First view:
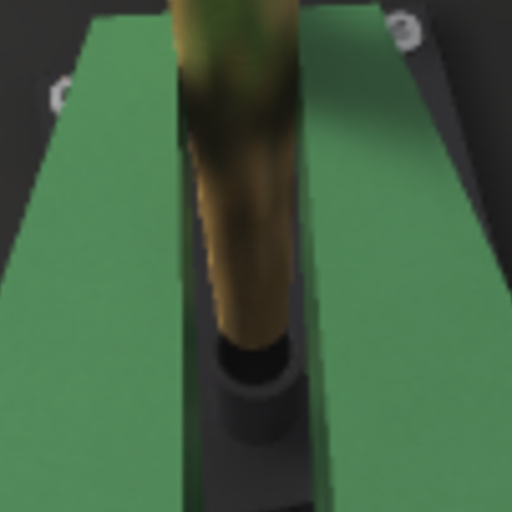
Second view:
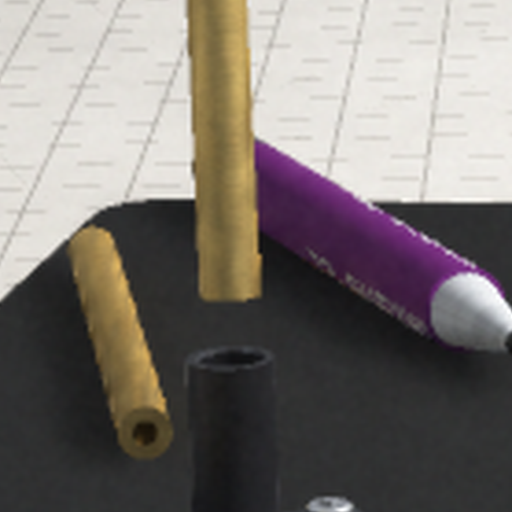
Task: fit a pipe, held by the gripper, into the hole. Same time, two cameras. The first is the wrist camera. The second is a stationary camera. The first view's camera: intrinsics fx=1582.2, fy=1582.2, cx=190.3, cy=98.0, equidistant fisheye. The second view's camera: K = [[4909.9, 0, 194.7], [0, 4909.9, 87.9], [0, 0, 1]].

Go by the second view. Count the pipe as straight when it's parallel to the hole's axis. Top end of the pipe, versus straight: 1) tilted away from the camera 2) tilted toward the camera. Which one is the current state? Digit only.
1
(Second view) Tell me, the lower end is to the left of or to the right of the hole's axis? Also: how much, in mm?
right, 0.4 mm
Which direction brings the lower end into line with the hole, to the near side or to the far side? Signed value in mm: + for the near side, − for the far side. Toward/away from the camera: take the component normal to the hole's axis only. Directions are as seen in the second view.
-1.6
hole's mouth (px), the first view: (255, 349)
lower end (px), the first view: (252, 313)
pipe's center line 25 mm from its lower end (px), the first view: (249, 255)
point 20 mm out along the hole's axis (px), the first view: (253, 300)
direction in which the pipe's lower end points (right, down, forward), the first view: [0.05, 0.36, 0.93]
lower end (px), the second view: (230, 294)
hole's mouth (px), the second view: (230, 357)
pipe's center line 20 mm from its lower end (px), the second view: (223, 150)
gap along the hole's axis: 9.3 mm
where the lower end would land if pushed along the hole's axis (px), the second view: (233, 360)
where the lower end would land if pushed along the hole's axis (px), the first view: (253, 335)
